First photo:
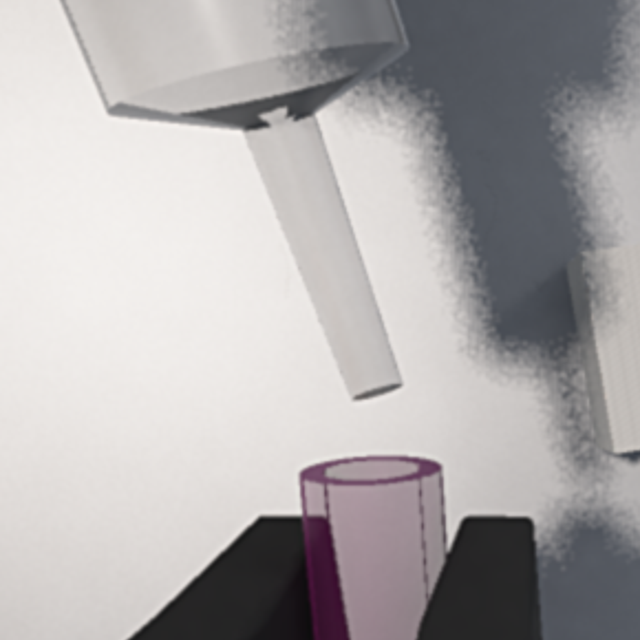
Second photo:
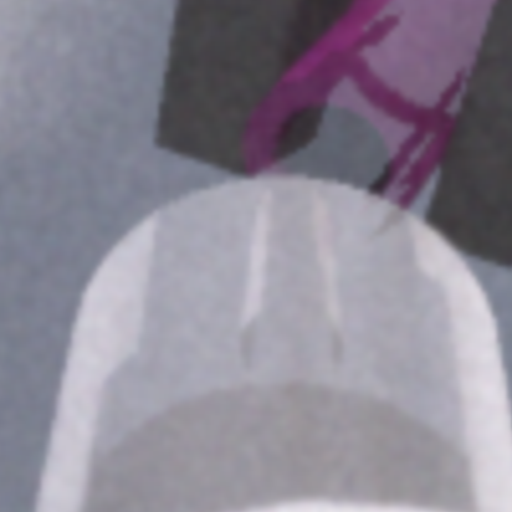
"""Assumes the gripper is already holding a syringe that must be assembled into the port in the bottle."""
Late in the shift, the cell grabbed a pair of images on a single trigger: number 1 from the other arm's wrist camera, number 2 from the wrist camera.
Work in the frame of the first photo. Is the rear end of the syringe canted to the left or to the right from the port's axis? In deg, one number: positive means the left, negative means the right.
15
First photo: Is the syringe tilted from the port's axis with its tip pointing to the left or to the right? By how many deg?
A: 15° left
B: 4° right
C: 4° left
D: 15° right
D
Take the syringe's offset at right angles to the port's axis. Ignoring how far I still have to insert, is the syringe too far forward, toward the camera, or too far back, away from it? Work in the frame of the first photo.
It's too far back.
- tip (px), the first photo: (377, 392)
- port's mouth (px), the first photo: (371, 469)
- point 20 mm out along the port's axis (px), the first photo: (352, 222)
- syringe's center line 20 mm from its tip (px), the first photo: (288, 147)
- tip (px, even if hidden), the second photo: (293, 216)
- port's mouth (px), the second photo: (332, 160)
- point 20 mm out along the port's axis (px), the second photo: (241, 270)
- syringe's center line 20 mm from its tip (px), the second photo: (291, 336)
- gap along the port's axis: 6.3 mm
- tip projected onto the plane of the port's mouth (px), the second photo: (319, 184)
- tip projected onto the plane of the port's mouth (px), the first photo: (382, 464)
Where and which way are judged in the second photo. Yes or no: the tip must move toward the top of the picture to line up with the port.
yes
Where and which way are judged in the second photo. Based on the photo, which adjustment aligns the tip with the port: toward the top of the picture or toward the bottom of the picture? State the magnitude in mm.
up, 1.6 mm
